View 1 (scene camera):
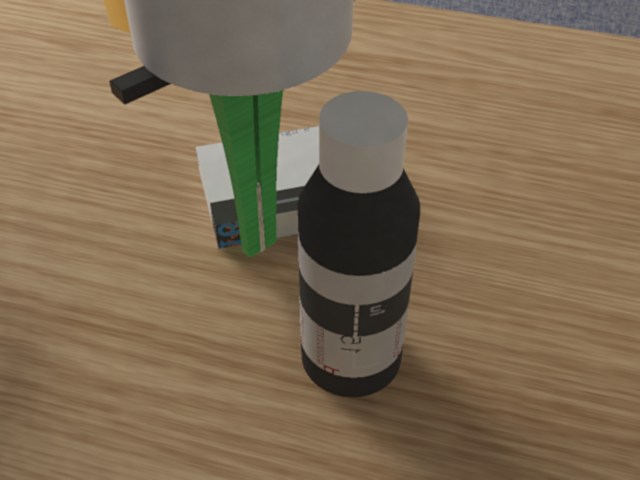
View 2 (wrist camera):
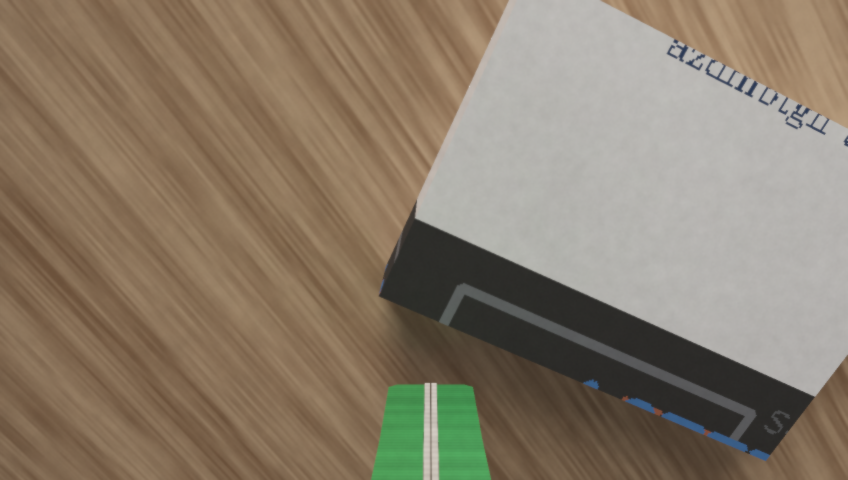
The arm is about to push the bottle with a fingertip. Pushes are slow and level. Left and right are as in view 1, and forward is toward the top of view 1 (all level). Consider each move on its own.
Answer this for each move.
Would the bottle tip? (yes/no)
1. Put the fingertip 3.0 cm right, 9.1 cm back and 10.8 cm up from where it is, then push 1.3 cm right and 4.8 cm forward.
yes
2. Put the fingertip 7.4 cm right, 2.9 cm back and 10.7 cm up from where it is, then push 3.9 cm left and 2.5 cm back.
yes
